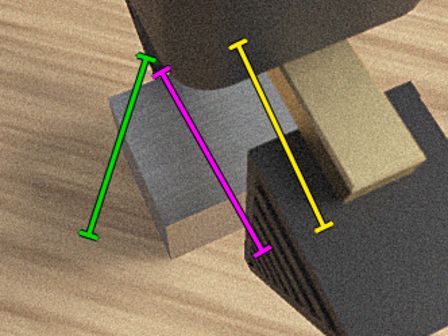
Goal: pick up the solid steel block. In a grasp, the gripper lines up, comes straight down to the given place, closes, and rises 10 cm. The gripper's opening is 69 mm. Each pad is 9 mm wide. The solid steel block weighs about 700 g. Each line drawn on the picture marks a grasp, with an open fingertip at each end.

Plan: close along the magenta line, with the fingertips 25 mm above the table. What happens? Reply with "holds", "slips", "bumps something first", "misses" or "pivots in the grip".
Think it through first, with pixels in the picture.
Open fingertips: [161, 72] and [262, 251]
Way in: clear.
The fingers overlap it by 21 mm from their tips.
Width at the pads: 42 mm
Once gripped, the pads press on it head-on.
Weight: about 700 g
Center of mass: [208, 157], 1 mm horizontally from the middle of where it's gripped
The pads can hold that.
Answer: holds
